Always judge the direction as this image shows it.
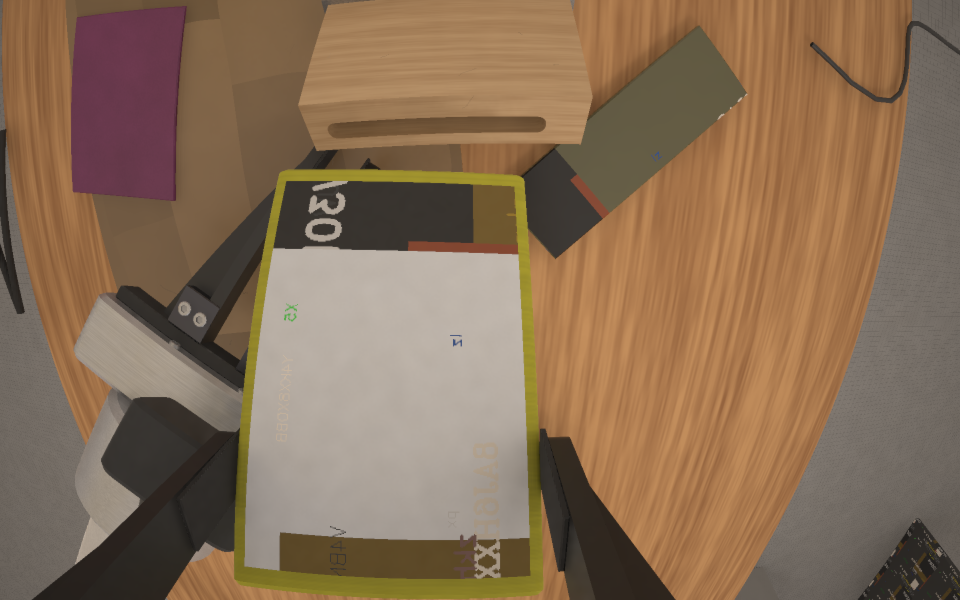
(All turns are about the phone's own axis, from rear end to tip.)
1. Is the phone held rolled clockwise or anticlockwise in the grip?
Clockwise
